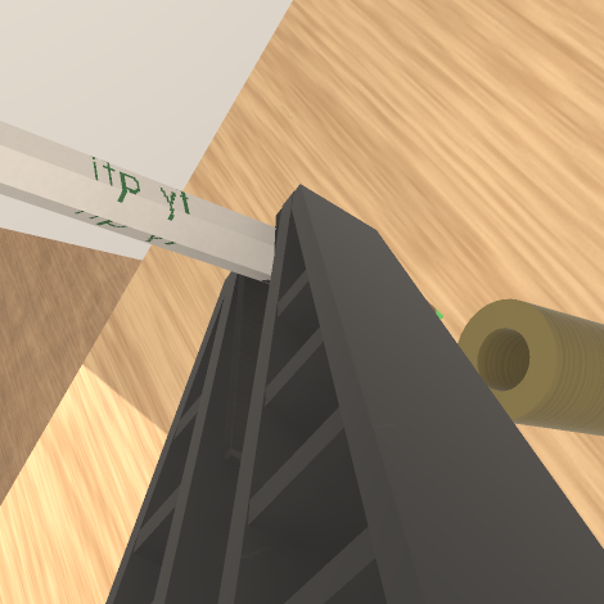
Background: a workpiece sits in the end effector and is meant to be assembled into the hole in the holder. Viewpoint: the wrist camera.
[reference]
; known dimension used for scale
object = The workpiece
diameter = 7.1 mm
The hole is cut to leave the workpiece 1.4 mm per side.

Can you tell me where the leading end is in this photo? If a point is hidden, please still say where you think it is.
(441, 316)
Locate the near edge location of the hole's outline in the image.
(528, 365)
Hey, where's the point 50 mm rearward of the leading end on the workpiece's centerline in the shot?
(166, 217)
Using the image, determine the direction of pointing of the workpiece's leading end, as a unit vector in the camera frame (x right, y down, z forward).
[0.73, 0.25, 0.63]
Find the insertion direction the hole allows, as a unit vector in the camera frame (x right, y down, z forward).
[0.75, 0.18, 0.64]
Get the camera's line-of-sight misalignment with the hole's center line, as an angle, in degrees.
37 deg
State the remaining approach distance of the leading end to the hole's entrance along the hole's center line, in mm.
11.9 mm
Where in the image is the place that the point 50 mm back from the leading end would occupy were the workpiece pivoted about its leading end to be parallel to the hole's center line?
(159, 247)
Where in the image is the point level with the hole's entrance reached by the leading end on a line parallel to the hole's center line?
(490, 328)
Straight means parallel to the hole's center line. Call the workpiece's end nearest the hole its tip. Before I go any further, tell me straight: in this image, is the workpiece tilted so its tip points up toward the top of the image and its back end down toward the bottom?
No
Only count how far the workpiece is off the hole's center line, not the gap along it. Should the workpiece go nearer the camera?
Yes
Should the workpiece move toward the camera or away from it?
toward
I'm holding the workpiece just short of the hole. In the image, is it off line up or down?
up
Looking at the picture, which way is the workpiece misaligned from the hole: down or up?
Up
